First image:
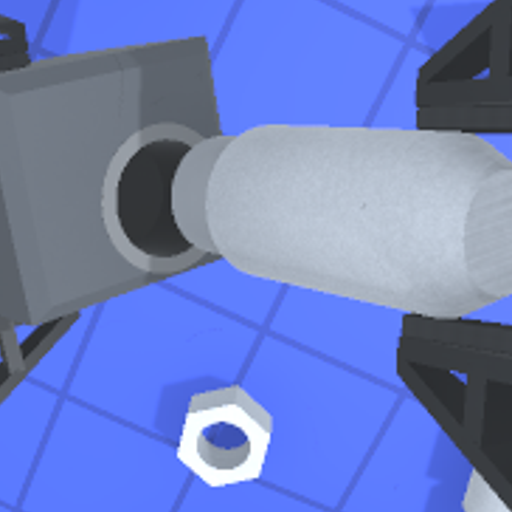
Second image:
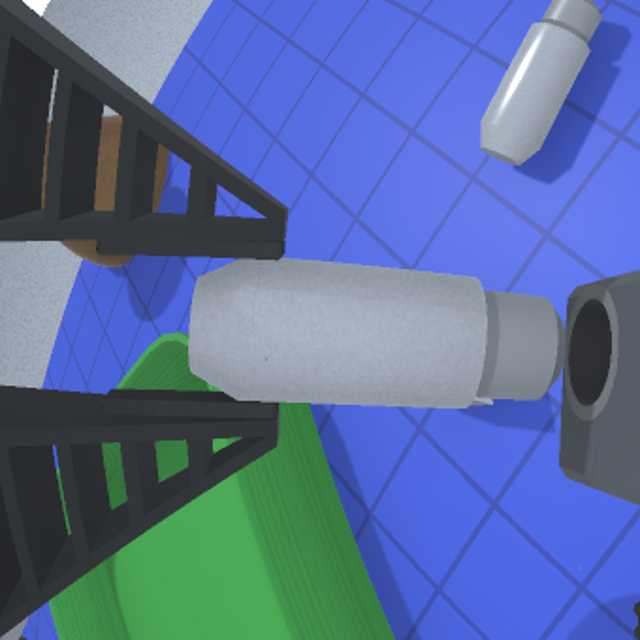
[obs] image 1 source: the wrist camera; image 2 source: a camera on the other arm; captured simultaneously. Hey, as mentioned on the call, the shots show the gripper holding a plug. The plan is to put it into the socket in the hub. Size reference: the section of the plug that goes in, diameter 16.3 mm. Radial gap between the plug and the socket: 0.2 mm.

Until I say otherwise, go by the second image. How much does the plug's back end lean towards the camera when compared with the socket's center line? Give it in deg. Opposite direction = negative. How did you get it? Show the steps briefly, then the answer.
If it were straight, the plug would be seen about 70° from end-on
It's seen about 67° from end-on
Its back end leans 70 - 67 = 3° closer to the camera, so its tip points farther from the camera
Answer: +3
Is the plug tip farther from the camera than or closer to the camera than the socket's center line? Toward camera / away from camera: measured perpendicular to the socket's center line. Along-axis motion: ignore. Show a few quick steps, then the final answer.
The second image: tip at (551, 349), socket at (588, 352)
The first image: tip at (212, 193), socket at (166, 198)
Let g be the gap along the axis, d the offset away from the second image's camera, and s the offset downward in the second image
s ≈ 0.0 mm
In the second image it looks 6.1 mm out along the axis: 0.92 g + 0.39 d = 6.1
In the first image it looks 6.4 mm out along the axis: 0.54 g + 0.81 d - 0.23 s = 6.4
Solving: g = 4.6 mm, d = 4.9 mm
Answer: farther
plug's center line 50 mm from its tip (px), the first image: (472, 228)
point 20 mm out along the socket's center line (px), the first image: (252, 206)
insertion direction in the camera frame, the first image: [-0.70, -0.09, 0.71]
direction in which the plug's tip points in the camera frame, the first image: [-0.66, -0.12, 0.74]
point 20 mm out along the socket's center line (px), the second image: (462, 343)
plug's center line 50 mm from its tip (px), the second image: (227, 326)
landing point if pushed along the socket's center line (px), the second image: (577, 351)
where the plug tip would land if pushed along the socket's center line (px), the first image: (194, 191)
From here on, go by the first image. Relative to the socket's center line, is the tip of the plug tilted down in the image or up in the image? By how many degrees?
up, 1 degree
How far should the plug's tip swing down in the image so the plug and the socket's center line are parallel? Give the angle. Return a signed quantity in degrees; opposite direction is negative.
+1
